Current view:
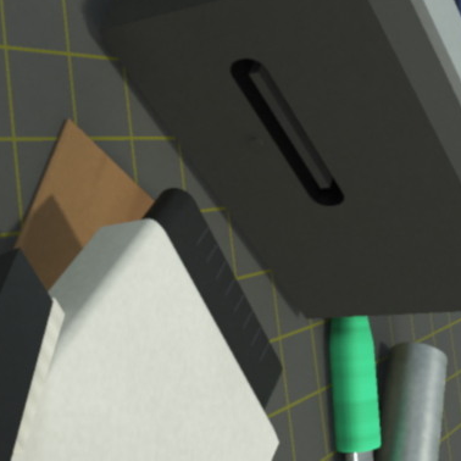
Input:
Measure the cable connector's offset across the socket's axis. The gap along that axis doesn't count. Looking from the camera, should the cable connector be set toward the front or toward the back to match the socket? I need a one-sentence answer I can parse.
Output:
It should be set toward the back.

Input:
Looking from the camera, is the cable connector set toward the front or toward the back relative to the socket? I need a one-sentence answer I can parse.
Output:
It is set toward the front.

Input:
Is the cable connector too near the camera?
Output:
Yes

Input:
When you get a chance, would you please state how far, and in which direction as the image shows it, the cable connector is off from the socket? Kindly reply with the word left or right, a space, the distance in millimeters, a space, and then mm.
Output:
left 1.6 mm

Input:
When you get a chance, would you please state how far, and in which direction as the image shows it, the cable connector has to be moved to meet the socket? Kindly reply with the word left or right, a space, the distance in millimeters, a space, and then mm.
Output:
right 1.6 mm

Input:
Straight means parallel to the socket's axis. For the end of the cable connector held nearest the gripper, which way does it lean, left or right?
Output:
left

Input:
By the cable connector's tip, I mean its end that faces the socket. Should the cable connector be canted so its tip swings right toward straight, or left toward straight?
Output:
Left

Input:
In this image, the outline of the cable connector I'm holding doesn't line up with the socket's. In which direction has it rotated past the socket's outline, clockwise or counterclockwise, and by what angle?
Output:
Counterclockwise, 2°.

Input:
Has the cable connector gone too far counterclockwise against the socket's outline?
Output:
Yes

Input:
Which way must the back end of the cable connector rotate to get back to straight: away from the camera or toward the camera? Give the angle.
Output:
Away from the camera, 11°

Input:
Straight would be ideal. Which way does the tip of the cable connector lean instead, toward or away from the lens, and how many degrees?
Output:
Away from the lens, 11°
